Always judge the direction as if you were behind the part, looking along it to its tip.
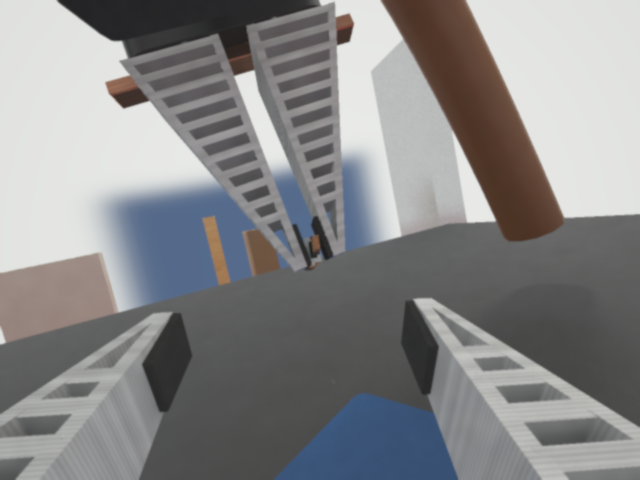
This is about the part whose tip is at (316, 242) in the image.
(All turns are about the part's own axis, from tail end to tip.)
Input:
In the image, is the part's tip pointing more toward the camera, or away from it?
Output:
Toward
